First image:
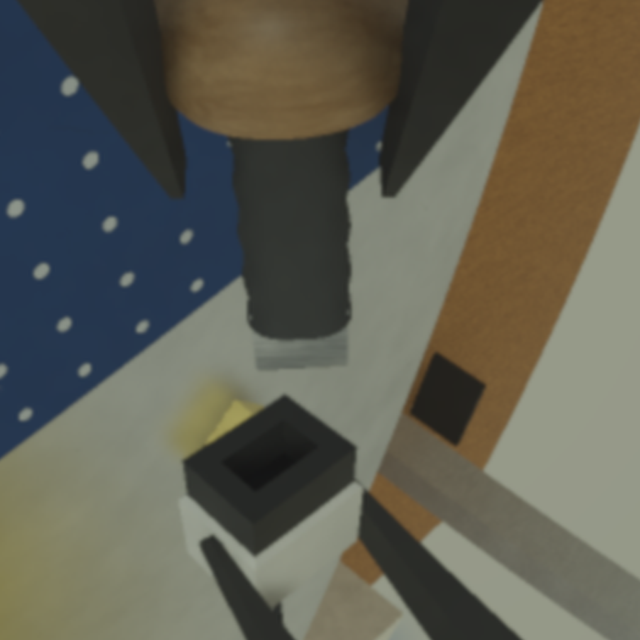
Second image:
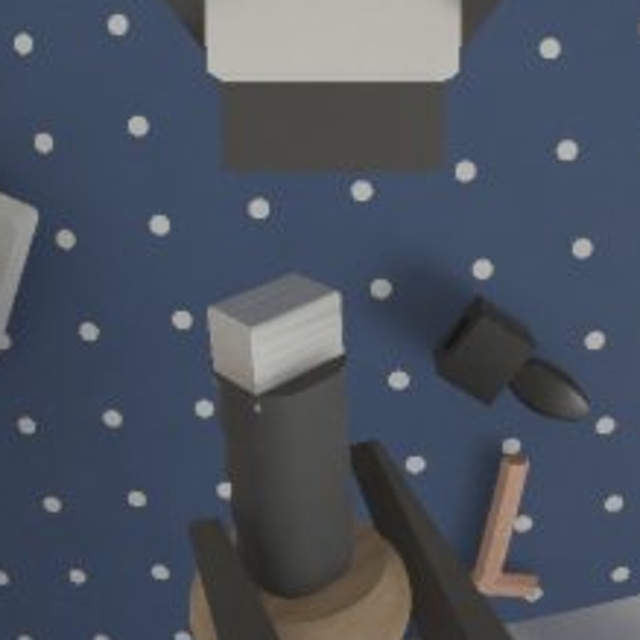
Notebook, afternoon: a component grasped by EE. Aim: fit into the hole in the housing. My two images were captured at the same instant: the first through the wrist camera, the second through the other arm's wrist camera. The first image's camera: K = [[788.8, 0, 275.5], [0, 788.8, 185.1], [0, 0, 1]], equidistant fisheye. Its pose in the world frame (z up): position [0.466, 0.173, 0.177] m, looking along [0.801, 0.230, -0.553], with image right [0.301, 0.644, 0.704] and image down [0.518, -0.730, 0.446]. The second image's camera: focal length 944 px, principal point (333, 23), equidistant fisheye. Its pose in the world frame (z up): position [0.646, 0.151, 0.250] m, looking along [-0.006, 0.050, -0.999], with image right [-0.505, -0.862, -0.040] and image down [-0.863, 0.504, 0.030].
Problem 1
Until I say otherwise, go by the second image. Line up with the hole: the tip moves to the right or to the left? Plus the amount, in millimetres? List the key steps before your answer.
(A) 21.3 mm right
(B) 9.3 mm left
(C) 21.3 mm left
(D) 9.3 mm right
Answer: Tip at (273, 298), hole at (333, 148)
Gap along the axis ≈ 25.1 mm
Pushed straight in, it lands at (271, 148)
Its miss has a component of 62.1 px to the left
Scale that way ≈ 6.67 px/mm
Offset = 62.1 / 6.67 = 9.3 mm
Answer: D
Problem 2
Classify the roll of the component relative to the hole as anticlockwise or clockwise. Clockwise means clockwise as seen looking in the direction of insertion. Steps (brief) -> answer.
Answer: Across its tip, its midline runs from (230, 316) to (314, 281)
Matched to the hole, that would run from (219, 300) to (329, 296)
So it's rolled about 43° clockwise
Answer: clockwise
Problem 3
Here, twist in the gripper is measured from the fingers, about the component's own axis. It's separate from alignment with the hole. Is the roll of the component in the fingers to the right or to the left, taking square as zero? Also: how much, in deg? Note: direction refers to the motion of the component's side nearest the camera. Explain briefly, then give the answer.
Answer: Across its tip, its midline runs from (230, 316) to (314, 281)
Square in the fingers, that would run from (230, 316) to (314, 281)
So it's rolled about 0°
Answer: 0°
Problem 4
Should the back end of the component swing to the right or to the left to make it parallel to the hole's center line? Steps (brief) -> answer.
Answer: Tip at (273, 298)
50 mm back along its center line: (294, 536)
If it were straight, that would be at (281, 540)
The difference has a component of 13.1 px to the right
At about 5.56 px/mm, that's 13.1 / 5.56 = 2.4 mm
Its back end leans asin(2.4 / 50) = 3° that way, so its tip points to the left
Answer: left
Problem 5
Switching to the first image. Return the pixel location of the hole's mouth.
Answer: (270, 454)
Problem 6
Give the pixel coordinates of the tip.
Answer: (301, 350)
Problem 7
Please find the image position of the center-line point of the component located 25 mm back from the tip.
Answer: (295, 251)
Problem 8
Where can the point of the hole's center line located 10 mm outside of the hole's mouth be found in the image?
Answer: (269, 424)
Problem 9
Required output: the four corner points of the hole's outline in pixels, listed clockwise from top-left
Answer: (220, 461), (283, 419), (319, 446), (255, 492)
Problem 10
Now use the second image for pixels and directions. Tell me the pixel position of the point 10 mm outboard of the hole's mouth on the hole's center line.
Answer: (333, 210)
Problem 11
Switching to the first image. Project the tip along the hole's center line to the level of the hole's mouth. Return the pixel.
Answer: (300, 432)
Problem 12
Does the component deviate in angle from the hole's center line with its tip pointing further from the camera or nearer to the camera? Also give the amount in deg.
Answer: 1° further
